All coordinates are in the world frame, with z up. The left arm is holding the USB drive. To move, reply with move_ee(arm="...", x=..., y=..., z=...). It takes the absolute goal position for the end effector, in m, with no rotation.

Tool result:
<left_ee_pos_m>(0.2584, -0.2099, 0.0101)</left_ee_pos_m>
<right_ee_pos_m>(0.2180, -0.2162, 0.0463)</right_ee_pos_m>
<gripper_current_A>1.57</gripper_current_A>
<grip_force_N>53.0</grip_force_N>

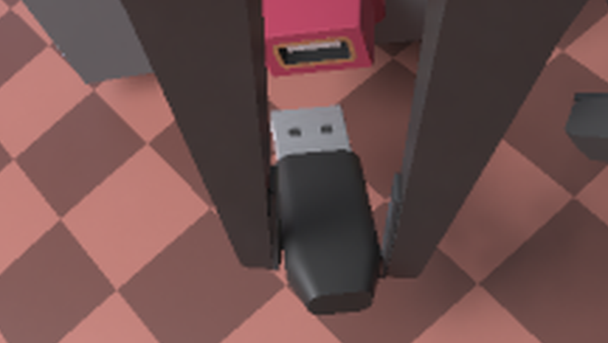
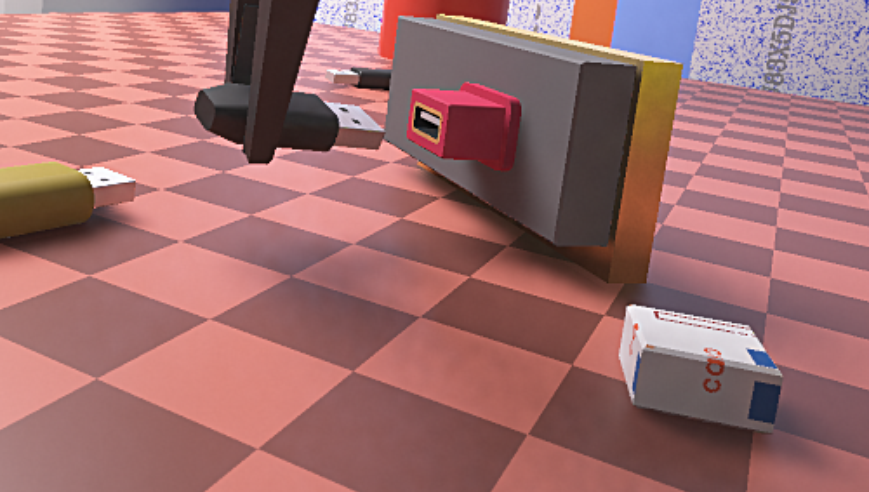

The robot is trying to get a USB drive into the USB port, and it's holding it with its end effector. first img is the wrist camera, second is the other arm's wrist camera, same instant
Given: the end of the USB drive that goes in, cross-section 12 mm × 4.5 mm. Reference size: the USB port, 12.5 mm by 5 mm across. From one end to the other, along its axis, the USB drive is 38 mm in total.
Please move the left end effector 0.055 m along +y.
move_ee(arm="left", x=0.2584, y=-0.1549, z=0.0101)
